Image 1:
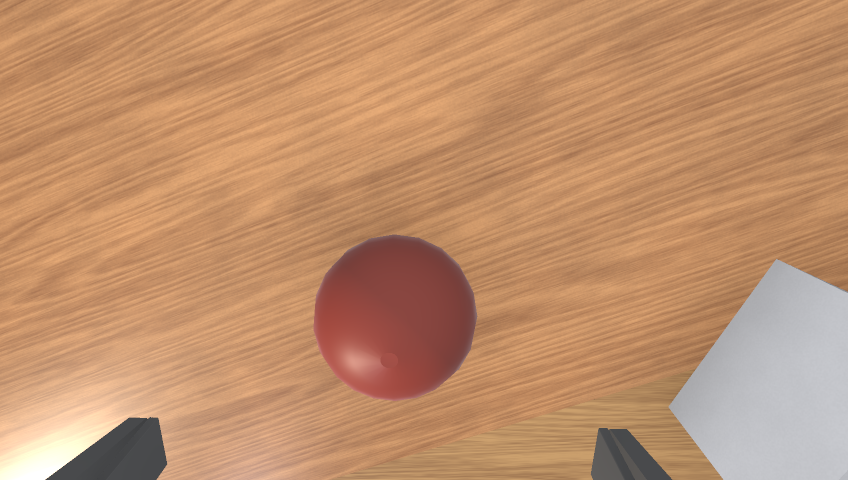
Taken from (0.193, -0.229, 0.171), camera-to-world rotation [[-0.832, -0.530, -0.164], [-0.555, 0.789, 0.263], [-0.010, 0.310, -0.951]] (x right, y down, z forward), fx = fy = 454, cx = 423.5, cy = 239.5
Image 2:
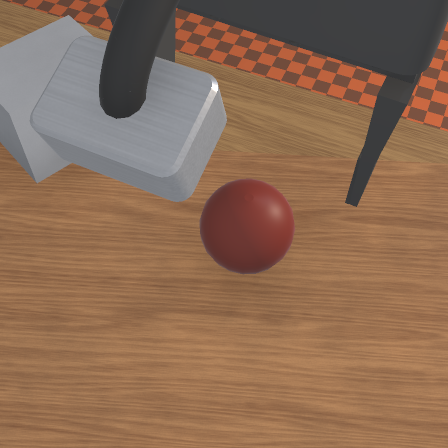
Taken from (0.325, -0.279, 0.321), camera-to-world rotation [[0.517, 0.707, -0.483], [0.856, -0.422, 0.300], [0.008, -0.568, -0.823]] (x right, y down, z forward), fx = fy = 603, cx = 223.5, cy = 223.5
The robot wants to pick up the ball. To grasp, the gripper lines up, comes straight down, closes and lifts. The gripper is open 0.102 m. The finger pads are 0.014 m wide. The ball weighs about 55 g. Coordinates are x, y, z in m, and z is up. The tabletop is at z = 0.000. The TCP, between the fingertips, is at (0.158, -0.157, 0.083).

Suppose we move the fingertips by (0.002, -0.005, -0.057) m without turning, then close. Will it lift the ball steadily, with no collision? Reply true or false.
true

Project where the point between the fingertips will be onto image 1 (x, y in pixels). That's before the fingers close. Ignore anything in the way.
(397, 313)

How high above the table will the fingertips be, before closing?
0.026 m

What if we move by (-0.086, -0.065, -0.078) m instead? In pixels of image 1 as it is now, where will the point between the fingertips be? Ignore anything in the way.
(671, 288)

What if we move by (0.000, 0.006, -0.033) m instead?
(379, 380)

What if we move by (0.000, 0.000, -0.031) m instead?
(389, 368)

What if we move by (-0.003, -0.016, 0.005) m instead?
(426, 419)

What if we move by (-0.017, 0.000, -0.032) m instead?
(435, 393)
